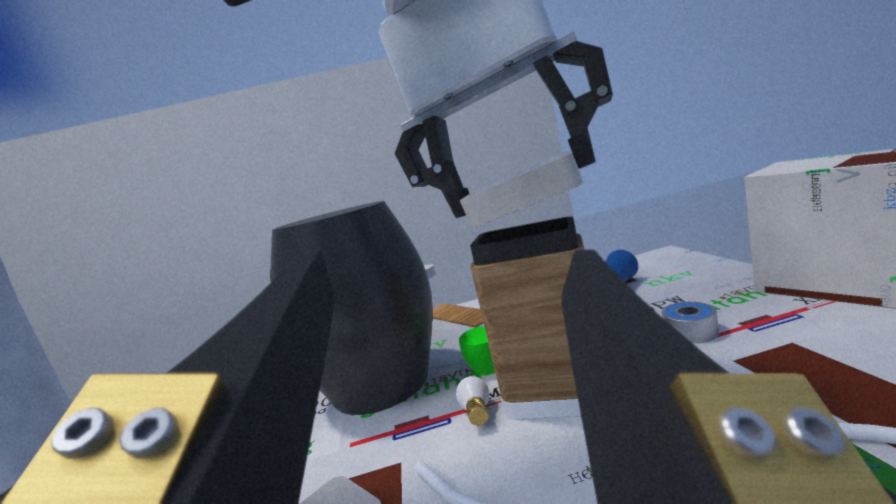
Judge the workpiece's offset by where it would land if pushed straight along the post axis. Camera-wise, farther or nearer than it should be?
Nearer

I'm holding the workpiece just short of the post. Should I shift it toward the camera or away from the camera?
I should shift it away from the camera.

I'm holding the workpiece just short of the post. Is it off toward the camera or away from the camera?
It's off toward the camera.

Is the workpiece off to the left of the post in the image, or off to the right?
It's off to the right.

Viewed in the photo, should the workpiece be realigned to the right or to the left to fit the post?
Left

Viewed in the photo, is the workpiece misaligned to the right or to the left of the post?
Right

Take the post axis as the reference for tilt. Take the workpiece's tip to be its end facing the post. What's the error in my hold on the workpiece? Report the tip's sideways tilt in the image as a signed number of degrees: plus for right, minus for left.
10.6°

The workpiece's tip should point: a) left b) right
a

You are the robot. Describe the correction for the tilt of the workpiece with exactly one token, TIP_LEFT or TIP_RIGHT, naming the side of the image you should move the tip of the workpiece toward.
TIP_LEFT
